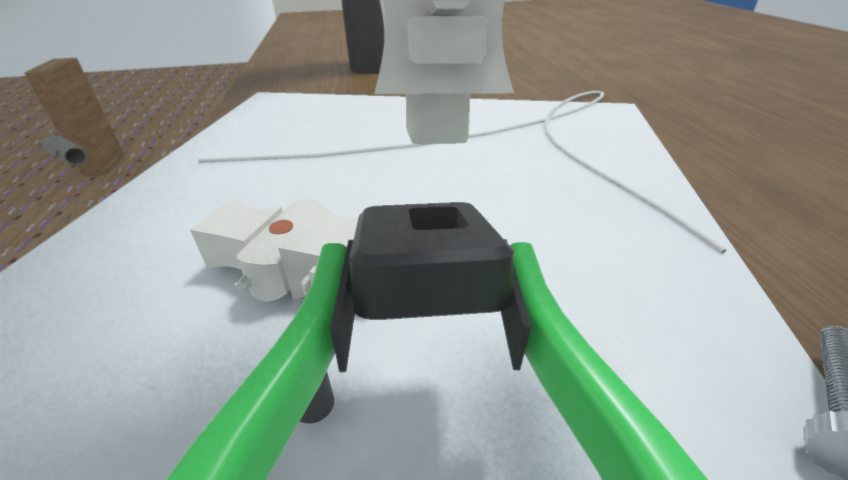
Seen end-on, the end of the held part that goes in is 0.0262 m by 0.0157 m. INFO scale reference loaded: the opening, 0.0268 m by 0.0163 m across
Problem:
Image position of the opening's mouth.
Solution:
(436, 217)

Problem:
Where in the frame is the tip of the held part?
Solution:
(435, 137)

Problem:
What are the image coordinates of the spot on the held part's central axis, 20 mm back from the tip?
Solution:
(435, 62)

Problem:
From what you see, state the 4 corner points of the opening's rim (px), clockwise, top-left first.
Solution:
(407, 208), (455, 205), (471, 227), (412, 230)

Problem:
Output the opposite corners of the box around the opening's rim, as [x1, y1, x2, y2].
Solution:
[407, 205, 471, 230]

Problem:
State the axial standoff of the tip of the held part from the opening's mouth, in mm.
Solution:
23.8 mm

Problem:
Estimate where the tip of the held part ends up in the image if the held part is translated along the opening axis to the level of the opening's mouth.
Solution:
(436, 216)

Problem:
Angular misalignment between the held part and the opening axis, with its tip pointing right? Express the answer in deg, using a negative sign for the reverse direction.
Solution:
-1

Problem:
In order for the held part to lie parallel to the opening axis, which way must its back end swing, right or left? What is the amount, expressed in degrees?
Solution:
Left, 1°

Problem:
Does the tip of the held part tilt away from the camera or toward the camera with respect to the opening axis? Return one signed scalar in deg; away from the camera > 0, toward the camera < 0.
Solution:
4

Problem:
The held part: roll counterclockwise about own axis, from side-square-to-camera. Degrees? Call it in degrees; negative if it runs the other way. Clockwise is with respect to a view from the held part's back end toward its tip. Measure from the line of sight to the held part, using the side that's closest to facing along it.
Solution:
7
